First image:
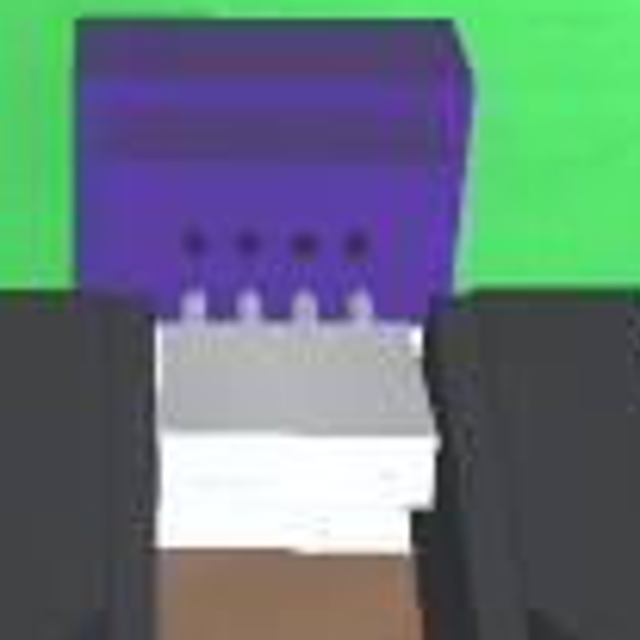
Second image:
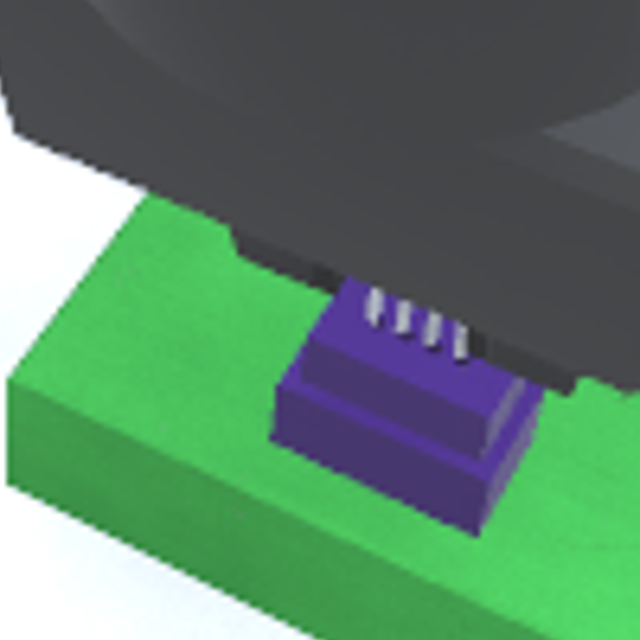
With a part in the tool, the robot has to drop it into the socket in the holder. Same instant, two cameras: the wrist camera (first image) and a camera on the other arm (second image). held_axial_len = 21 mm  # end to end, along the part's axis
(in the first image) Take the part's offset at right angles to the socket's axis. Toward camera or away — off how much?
2.2 mm away from the camera.
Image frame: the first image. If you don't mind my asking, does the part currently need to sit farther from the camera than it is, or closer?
closer
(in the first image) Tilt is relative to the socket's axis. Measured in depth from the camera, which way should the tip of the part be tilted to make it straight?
Toward the camera
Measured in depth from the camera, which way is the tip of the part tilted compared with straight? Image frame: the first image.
Away from the camera
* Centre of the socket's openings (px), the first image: [274, 246]
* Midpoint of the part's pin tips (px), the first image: [276, 301]
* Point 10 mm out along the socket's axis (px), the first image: [284, 325]
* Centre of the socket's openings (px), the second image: [419, 340]
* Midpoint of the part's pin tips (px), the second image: [415, 335]
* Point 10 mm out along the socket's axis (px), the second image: [430, 284]
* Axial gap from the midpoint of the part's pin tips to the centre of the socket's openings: 3.4 mm
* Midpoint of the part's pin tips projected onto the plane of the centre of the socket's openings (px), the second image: [412, 354]
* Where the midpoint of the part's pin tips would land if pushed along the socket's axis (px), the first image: [273, 276]
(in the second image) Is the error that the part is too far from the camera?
No
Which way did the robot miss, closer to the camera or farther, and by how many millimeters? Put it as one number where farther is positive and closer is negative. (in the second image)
-2.2 mm
